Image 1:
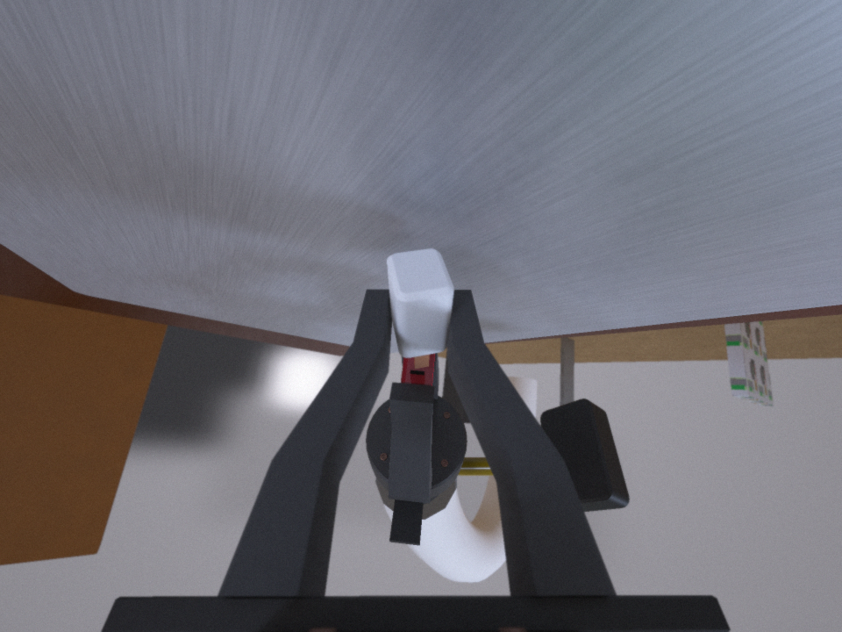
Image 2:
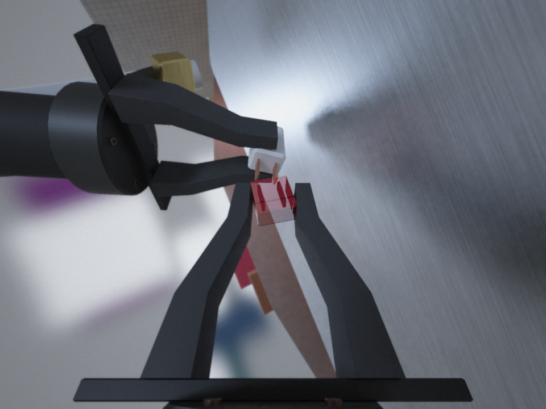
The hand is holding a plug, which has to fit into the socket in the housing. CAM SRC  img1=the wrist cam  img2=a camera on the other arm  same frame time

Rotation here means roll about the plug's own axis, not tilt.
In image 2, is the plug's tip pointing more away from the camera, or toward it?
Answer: toward

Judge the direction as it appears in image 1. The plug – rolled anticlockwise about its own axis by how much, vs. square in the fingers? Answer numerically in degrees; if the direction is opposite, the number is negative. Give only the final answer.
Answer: +12

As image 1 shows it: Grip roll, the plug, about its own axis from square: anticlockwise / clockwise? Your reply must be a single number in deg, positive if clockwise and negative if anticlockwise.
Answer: -12

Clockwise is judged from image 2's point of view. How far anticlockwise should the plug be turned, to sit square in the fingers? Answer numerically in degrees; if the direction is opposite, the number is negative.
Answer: +12

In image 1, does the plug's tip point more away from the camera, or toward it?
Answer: away
